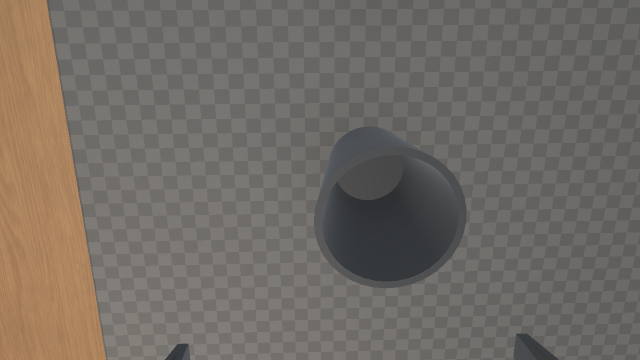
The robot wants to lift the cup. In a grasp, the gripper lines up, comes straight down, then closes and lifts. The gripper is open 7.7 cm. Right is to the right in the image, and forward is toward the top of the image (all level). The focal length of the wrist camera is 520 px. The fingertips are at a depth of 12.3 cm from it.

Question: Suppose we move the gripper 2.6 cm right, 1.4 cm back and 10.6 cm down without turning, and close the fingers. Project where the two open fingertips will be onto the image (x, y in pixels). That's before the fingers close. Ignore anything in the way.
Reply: (302, 224) and (476, 219)

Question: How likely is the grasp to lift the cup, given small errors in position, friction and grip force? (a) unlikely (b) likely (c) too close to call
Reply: c
